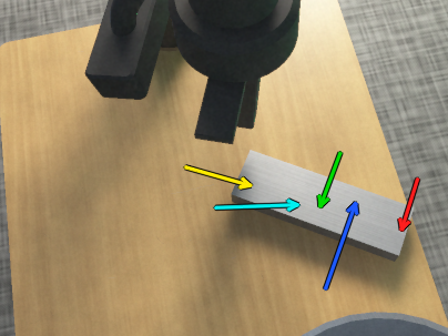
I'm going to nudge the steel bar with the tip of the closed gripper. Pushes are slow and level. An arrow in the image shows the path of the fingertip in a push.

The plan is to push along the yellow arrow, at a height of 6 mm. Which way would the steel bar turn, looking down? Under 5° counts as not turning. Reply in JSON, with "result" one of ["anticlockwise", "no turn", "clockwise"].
{"result": "no turn"}

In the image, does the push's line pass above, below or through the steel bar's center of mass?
Through it

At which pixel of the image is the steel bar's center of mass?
(320, 204)

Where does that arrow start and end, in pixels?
From (185, 167) to (250, 185)
